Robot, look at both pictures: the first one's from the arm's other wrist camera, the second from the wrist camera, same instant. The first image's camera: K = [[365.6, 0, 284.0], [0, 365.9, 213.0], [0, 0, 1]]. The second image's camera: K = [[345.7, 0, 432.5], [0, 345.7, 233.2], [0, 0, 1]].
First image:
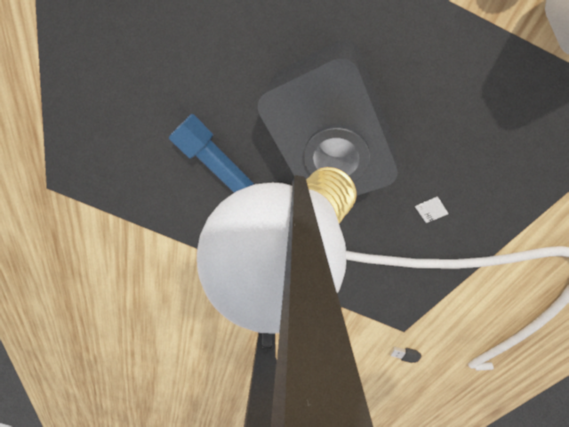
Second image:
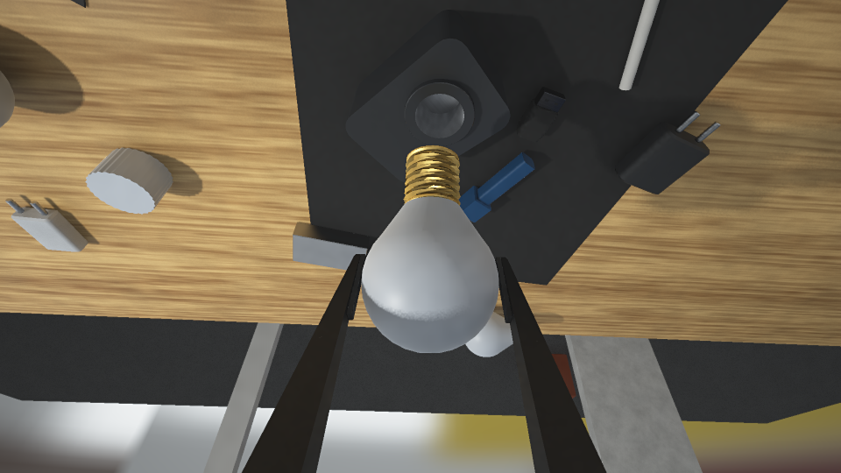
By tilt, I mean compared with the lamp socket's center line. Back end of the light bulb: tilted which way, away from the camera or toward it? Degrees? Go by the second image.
Away from the camera, 20.3°

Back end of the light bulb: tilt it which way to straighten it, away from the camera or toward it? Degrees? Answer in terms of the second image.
Toward the camera, 20.3°

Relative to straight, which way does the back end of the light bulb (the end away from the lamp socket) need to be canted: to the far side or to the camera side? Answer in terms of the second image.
Camera side

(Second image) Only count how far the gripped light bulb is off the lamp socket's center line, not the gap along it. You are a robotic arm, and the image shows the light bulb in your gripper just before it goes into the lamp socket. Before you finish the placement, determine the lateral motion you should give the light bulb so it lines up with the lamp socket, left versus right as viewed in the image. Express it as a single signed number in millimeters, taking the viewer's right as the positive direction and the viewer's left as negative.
+3.2 mm
